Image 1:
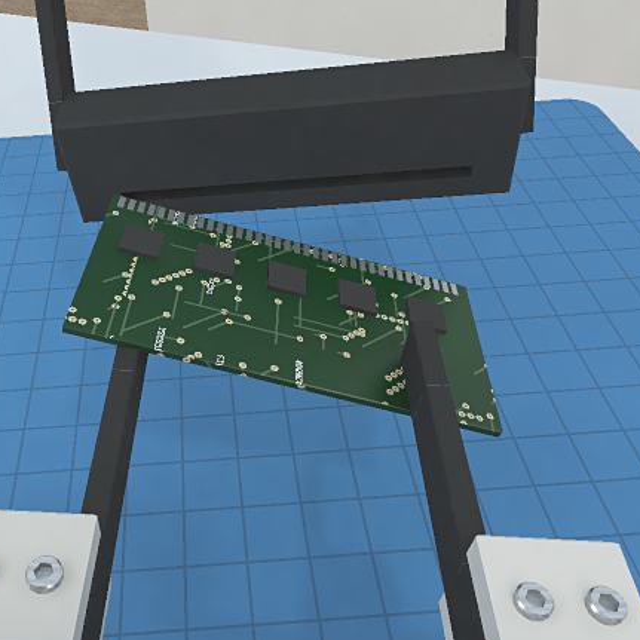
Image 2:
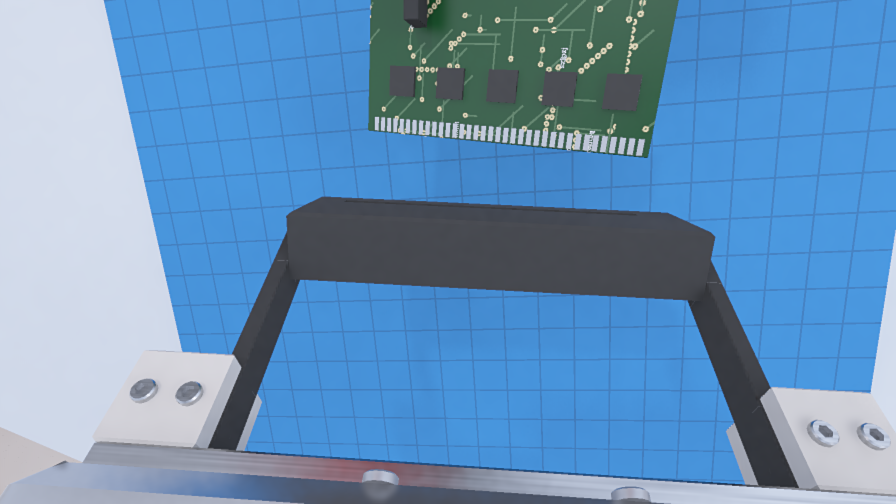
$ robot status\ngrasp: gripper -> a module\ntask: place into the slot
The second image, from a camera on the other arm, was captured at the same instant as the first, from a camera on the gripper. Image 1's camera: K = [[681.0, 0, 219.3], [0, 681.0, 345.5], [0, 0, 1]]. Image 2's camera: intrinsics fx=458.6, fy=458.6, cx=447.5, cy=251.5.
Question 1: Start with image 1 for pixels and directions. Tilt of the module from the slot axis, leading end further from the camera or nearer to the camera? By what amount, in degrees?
1° further

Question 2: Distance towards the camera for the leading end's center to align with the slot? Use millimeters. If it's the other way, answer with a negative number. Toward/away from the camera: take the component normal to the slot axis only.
3.8

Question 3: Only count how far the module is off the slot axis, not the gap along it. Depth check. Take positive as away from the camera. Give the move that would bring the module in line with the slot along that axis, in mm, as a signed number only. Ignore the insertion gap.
-3.8

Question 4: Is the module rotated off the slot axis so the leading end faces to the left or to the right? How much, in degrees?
2° right

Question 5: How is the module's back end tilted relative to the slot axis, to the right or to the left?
left

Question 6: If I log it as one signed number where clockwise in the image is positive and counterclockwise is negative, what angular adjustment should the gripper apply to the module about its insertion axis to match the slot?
-21°

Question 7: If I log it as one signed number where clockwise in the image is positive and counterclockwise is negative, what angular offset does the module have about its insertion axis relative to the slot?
21°

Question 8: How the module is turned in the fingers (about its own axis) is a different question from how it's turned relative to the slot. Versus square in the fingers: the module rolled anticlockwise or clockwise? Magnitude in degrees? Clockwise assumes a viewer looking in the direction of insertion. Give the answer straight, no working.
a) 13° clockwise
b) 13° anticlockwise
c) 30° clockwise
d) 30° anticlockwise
a
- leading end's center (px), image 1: (293, 244)
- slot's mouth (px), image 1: (291, 184)
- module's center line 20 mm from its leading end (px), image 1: (291, 307)
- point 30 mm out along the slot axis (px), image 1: (293, 271)
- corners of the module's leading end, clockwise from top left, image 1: (121, 195), (458, 284), (454, 289), (120, 202)
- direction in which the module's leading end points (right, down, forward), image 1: [0.10, -0.69, 0.72]
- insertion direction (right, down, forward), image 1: [0.06, -0.71, 0.71]
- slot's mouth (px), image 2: (489, 207)
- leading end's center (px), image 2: (492, 142)
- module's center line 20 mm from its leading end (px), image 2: (500, 59)
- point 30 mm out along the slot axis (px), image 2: (497, 85)
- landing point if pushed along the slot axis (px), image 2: (488, 205)
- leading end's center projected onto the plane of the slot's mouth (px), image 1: (292, 199)

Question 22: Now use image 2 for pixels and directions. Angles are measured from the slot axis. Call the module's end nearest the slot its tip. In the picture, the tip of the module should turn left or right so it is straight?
right

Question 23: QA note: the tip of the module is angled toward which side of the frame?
Left
